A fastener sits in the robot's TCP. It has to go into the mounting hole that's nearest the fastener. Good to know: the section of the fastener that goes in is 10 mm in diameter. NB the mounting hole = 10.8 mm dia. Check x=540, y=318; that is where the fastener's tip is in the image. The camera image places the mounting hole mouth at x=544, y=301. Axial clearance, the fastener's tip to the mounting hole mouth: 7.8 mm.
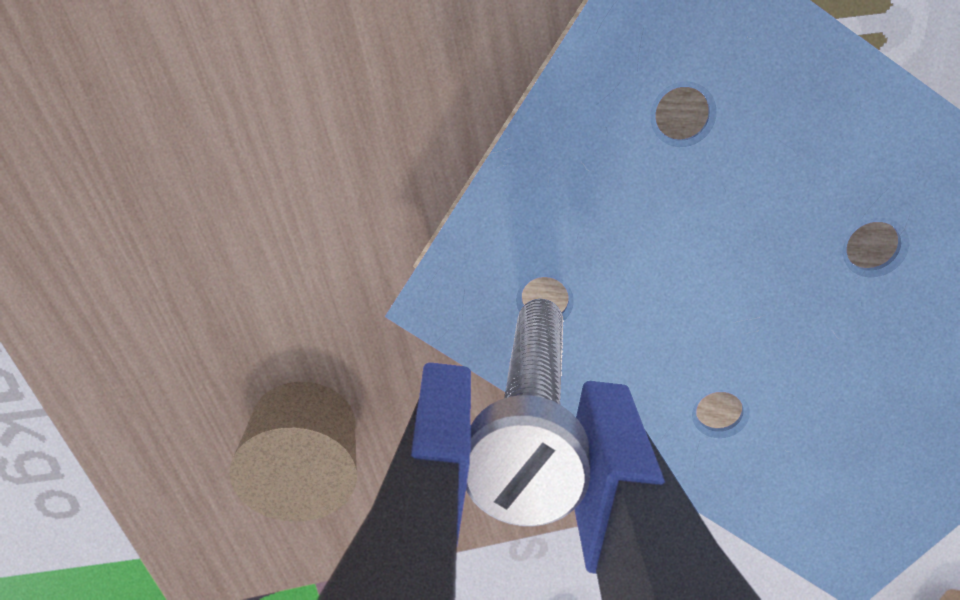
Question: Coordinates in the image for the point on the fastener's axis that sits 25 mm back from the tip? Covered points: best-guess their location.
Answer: x=535, y=370
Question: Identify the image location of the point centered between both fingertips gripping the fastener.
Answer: x=519, y=418
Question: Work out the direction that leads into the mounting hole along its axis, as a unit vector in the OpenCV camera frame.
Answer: [0.12, -0.37, 0.92]
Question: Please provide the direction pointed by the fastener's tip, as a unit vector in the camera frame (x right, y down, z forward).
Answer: [0.11, -0.36, 0.93]
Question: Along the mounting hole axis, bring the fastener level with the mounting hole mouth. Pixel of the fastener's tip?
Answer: x=542, y=304
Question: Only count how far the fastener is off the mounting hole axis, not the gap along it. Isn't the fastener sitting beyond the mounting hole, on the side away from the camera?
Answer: Yes
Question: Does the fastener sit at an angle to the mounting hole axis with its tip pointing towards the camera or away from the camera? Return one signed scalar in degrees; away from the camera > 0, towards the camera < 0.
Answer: 1
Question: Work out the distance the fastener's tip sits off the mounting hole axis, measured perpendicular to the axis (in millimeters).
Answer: 1.1
